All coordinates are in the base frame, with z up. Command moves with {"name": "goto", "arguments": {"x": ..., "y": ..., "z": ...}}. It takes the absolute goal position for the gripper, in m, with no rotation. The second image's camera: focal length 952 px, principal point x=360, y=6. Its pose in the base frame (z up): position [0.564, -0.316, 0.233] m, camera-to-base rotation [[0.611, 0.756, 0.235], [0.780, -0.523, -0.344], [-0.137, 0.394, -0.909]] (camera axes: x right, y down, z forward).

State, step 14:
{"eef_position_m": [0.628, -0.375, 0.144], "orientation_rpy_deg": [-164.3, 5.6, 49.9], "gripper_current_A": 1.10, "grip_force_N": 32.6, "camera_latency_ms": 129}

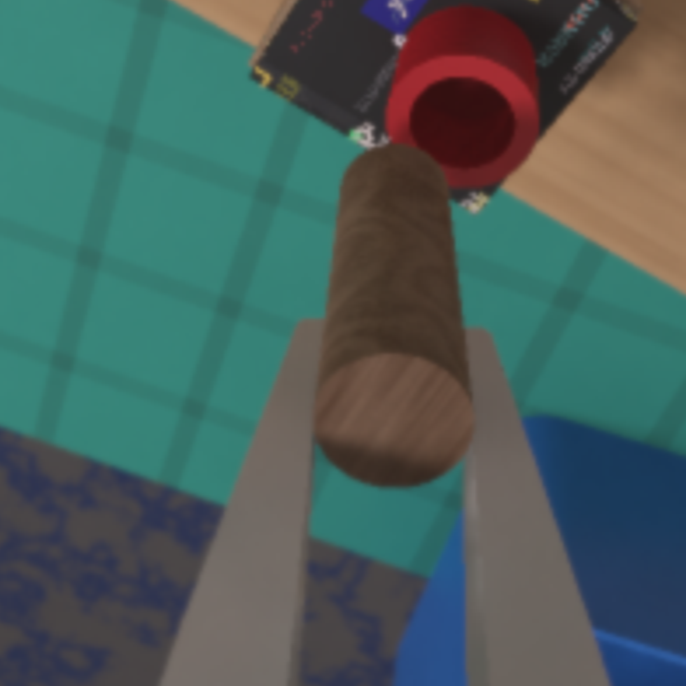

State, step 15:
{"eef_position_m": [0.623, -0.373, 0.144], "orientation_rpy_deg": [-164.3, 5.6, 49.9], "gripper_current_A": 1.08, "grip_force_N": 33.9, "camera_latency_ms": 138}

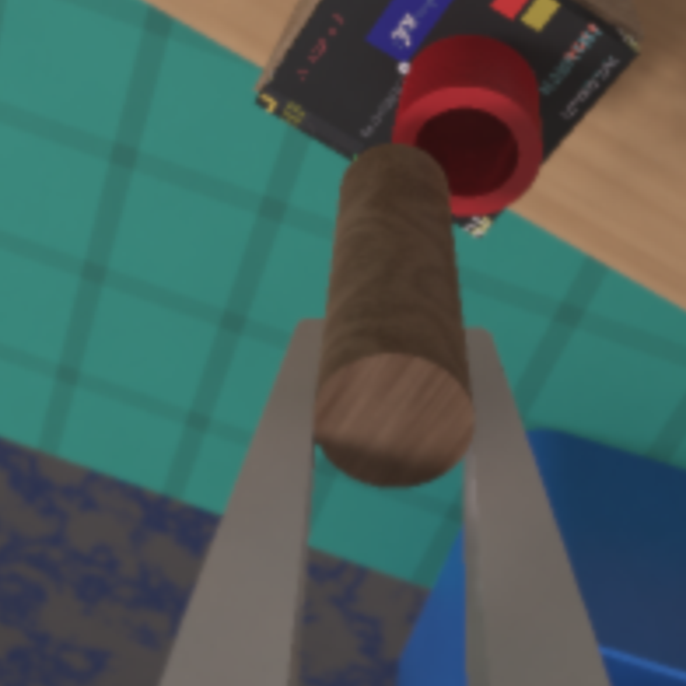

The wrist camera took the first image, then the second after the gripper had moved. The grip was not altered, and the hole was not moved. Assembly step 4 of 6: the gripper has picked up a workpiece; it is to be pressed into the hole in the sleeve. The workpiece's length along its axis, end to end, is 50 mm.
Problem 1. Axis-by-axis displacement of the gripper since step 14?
[-0.005, 0.002, 0.000]
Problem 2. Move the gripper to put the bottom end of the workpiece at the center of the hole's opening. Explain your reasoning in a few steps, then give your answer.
Now at [0.623, -0.373, 0.144]
Move by [0.006, 0.008, -0.012]
x: 0.623 + 0.006 = 0.629
y: -0.373 + 0.008 = -0.365
z: 0.144 - 0.012 = 0.132
Final answer: {"name": "goto", "arguments": {"x": 0.629, "y": -0.365, "z": 0.132}}
